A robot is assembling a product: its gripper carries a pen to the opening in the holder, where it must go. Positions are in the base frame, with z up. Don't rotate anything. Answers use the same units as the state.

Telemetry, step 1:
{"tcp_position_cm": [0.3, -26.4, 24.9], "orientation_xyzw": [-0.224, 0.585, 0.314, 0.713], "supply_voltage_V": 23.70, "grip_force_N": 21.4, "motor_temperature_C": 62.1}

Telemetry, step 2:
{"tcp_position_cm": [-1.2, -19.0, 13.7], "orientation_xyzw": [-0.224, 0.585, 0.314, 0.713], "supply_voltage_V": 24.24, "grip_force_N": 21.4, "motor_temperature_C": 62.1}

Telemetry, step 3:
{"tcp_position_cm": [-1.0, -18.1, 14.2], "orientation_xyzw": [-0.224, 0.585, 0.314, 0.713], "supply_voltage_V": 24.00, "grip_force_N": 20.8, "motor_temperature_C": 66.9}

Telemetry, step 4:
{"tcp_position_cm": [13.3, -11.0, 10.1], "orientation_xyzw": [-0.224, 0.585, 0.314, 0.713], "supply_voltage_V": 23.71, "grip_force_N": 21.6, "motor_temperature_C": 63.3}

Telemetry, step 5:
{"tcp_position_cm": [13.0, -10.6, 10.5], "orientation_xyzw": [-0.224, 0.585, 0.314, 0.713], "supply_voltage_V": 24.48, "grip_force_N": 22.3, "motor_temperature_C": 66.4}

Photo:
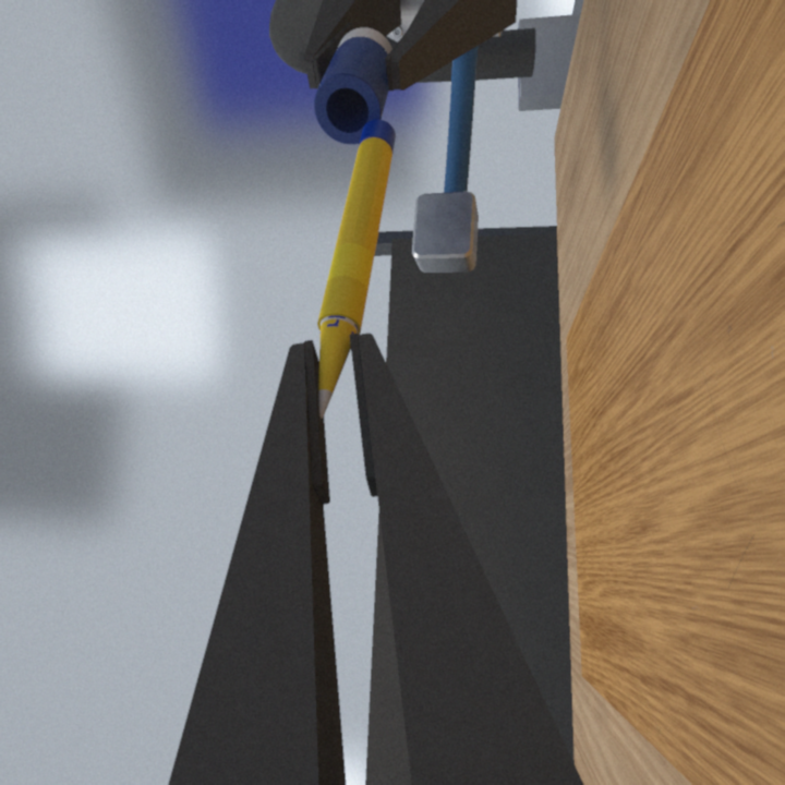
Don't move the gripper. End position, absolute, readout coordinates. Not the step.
[13.0, -10.6, 10.5]
